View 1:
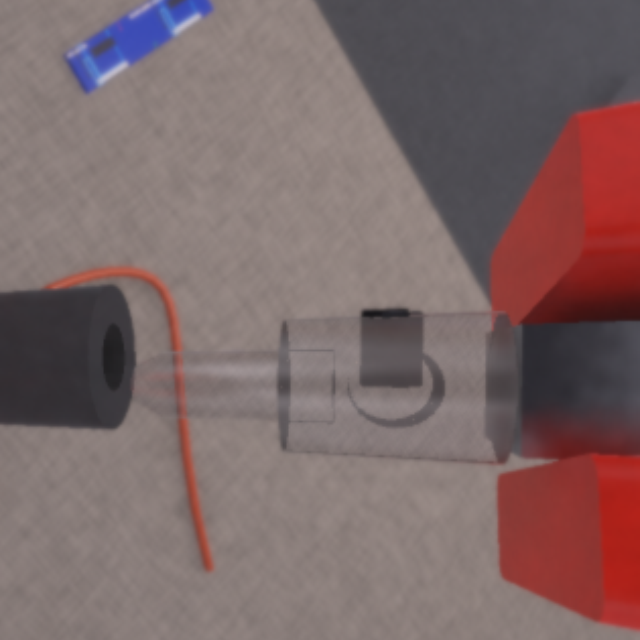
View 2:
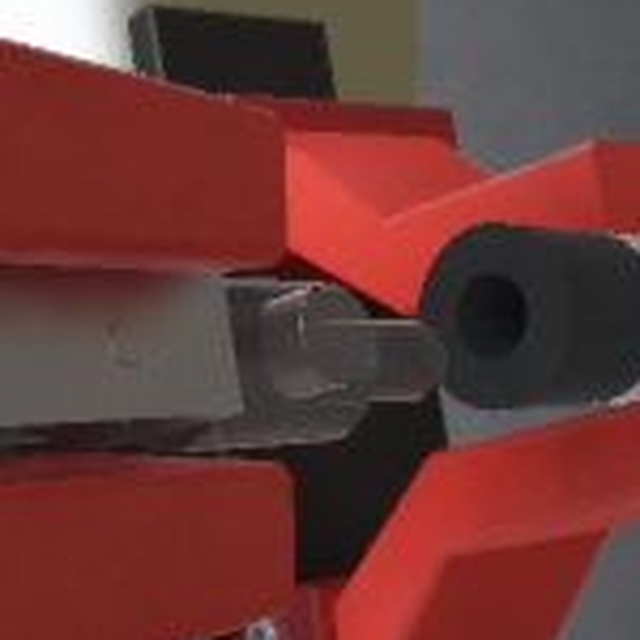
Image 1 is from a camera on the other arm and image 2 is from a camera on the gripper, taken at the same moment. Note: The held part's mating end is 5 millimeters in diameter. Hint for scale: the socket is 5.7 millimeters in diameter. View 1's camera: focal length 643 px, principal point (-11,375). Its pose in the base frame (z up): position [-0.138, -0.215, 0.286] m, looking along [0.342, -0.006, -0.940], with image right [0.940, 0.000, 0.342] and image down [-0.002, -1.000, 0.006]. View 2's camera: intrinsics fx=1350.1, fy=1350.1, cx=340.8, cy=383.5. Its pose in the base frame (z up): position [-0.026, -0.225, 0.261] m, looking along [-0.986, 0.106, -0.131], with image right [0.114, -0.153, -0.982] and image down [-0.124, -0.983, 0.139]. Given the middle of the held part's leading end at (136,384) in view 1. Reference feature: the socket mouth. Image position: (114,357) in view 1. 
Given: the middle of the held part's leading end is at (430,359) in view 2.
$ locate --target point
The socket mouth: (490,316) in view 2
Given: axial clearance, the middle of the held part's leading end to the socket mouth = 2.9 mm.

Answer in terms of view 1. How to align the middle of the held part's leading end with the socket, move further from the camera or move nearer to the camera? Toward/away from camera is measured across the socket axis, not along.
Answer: Further
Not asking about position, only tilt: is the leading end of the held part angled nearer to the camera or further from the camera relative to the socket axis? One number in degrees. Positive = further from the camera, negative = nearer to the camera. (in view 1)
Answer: 0
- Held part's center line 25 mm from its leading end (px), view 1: (561,388)
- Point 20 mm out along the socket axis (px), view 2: (268,312)
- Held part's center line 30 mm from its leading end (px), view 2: (36,367)
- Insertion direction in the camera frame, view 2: [0.67, -0.03, 0.74]
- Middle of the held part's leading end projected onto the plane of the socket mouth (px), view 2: (458,359)
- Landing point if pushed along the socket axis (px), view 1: (101,383)
